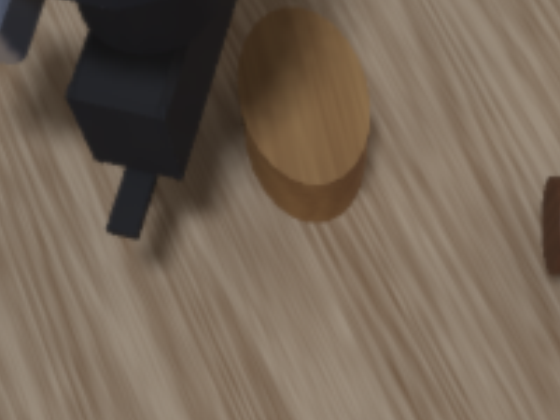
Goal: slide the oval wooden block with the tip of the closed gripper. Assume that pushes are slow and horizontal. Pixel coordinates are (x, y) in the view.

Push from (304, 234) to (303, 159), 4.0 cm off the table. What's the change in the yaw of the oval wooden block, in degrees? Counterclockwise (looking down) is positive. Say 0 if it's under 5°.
0
